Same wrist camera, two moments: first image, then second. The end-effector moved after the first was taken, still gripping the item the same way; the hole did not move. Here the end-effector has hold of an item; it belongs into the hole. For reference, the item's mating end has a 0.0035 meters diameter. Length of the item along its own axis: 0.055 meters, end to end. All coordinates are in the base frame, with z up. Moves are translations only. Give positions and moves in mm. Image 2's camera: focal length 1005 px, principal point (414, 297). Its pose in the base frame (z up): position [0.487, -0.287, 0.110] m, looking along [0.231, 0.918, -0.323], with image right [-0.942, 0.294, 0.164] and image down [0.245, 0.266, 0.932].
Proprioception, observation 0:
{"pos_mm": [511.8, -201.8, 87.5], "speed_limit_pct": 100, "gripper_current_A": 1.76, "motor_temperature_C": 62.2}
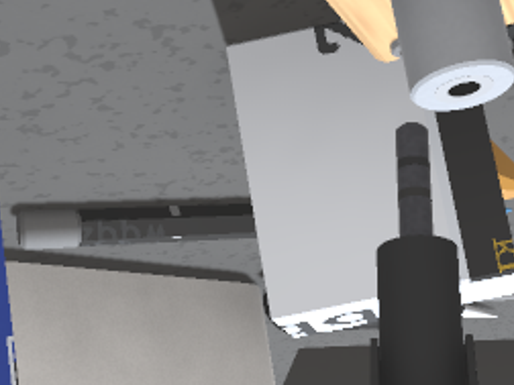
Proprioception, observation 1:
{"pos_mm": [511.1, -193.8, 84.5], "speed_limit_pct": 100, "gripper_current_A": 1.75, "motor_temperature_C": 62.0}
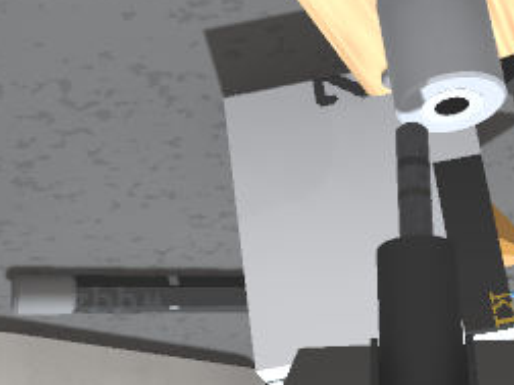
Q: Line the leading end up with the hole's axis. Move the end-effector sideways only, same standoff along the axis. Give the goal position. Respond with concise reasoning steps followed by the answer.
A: Now at [511.1, -193.8, 84.5]
Move by [-4.4, 1.9, 0.0]
x: 511.1 - 4.4 = 506.7
y: -193.8 + 1.9 = -191.9
z: 84.5 + 0.0 = 84.5
So: [506.7, -191.9, 84.5]

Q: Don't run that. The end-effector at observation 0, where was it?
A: [511.8, -201.8, 87.5]

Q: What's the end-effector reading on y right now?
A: -193.8
